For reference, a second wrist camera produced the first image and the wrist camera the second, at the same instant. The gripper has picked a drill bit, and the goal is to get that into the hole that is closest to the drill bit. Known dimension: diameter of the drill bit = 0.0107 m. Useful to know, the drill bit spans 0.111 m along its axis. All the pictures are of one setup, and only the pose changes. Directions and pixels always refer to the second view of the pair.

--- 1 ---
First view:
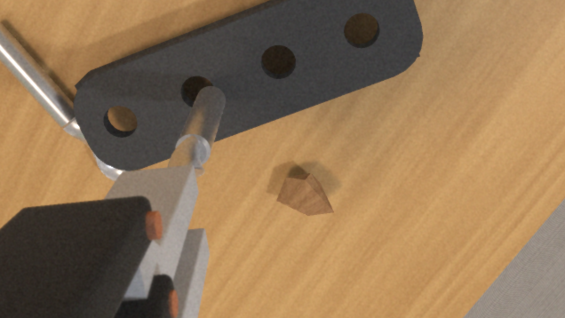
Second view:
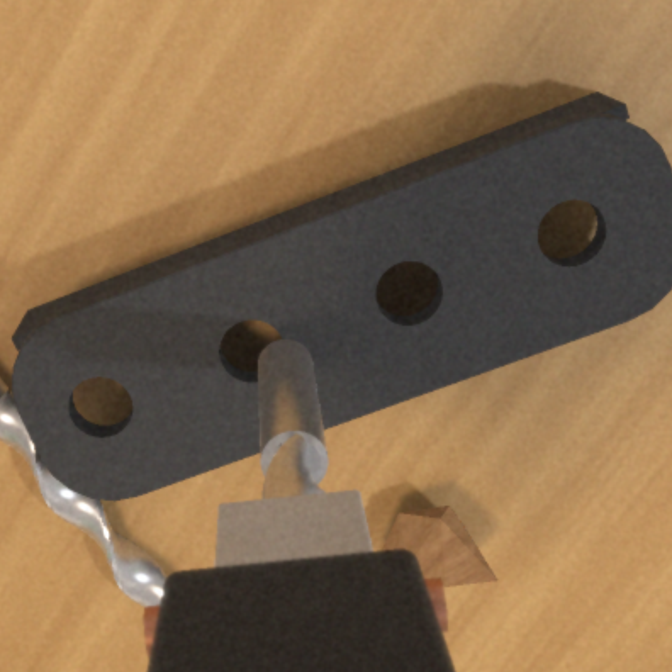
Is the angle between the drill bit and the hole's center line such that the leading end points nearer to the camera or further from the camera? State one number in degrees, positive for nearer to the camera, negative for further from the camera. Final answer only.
0
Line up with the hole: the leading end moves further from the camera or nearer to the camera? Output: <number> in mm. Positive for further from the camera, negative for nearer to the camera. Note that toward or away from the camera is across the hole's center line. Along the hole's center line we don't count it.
0.2
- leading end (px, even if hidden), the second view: [285, 363]

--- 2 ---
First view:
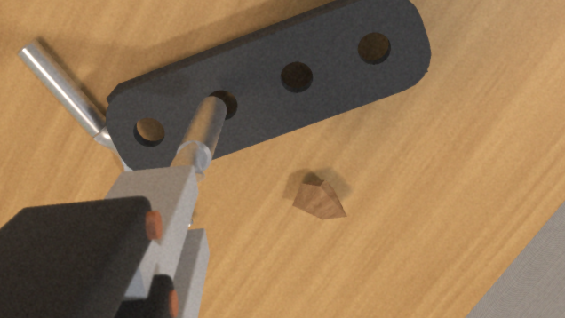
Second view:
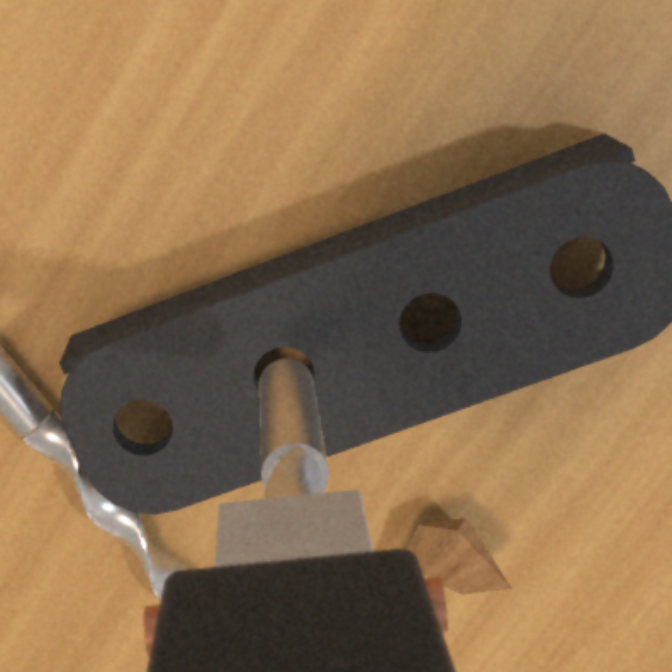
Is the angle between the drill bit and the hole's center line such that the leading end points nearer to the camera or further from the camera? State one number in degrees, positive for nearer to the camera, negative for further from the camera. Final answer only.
-2
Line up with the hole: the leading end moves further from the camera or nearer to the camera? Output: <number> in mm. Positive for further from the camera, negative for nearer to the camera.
7.6
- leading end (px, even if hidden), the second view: [286, 383]

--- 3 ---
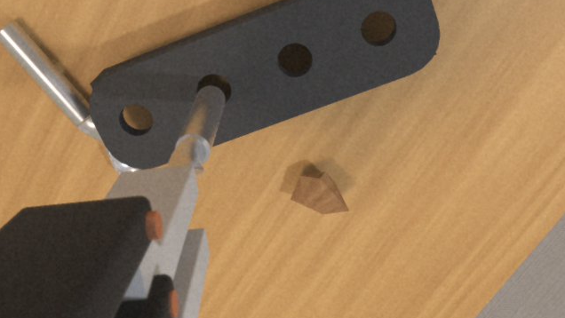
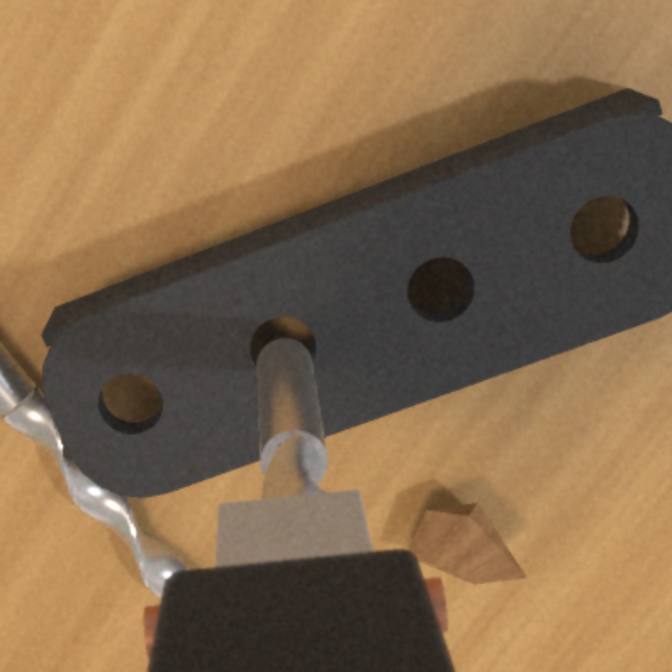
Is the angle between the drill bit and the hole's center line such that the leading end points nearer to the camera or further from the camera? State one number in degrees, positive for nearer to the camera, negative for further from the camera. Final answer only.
0
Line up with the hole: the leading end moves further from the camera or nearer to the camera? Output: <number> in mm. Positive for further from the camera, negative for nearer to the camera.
0.0
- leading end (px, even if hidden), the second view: [284, 362]

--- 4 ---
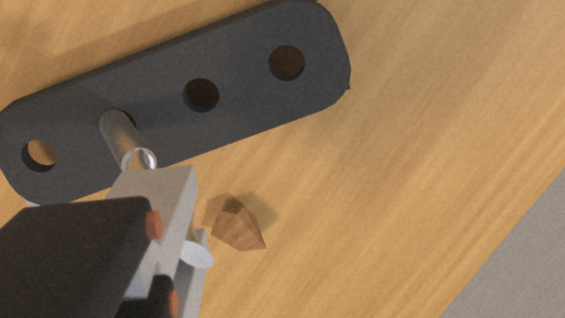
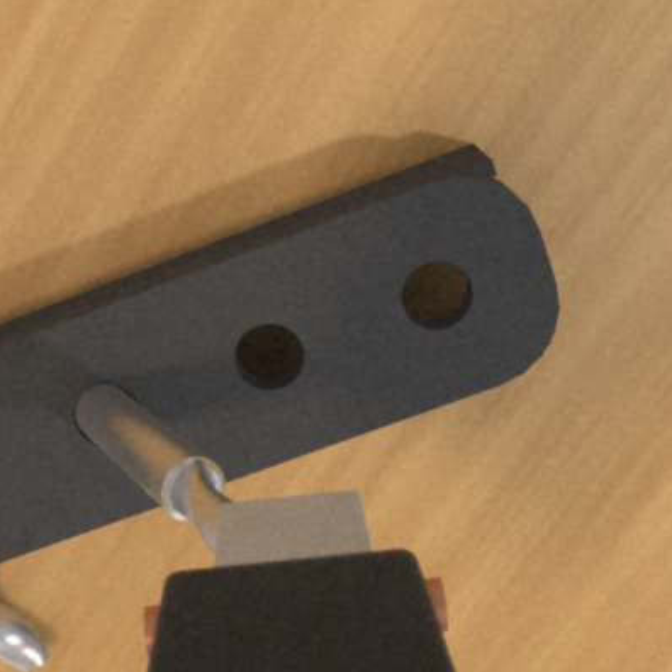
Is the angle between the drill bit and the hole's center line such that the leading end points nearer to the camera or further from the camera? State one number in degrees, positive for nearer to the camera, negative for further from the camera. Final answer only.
-12
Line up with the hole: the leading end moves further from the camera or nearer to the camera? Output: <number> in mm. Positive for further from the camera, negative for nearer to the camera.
1.7
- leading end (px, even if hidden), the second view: [101, 409]

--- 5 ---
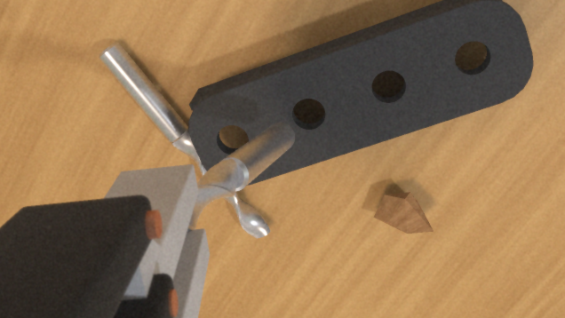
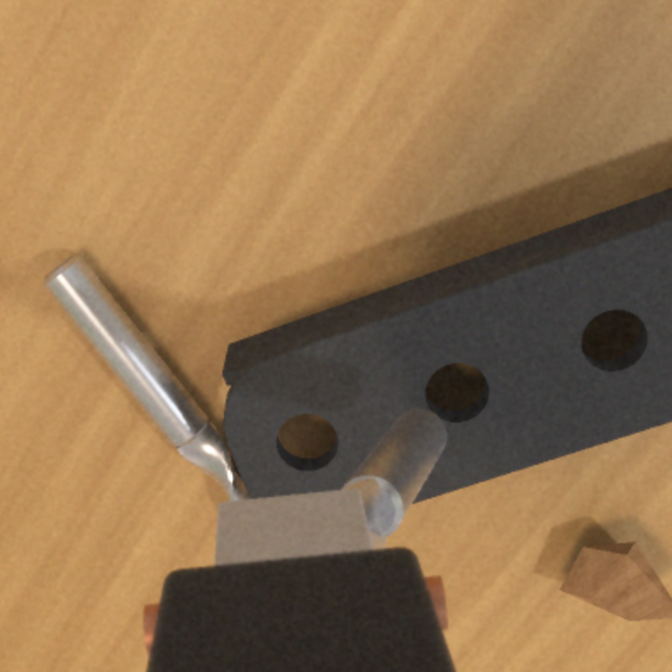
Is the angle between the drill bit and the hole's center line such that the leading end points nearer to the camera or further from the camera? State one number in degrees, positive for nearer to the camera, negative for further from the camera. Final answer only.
-11
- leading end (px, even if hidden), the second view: [420, 433]
